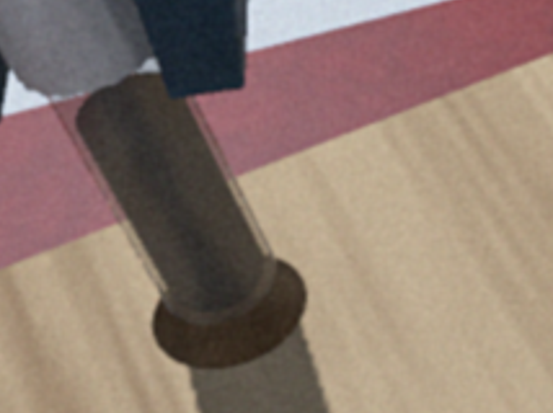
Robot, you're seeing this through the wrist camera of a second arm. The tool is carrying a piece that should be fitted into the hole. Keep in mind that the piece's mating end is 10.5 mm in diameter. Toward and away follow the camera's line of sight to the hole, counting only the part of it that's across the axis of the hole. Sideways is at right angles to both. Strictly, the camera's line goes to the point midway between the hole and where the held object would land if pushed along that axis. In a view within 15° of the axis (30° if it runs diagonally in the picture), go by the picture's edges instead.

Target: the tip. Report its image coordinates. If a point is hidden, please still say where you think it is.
(223,286)

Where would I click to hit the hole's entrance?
(229,309)

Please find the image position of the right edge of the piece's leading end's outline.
(272,264)

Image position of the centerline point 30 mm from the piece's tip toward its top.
(88,33)

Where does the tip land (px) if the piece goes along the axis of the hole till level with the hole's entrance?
(230,302)

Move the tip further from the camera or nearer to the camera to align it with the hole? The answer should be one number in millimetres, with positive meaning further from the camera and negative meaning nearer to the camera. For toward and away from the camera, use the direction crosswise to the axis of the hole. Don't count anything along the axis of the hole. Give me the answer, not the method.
-0.8

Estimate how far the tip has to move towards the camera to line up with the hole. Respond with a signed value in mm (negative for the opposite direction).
0.8

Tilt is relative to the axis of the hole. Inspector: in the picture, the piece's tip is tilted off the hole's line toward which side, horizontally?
Right

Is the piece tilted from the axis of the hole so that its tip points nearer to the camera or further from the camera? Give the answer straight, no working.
nearer

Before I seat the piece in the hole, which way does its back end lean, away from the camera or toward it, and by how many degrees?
Away from the camera, by 6 degrees.
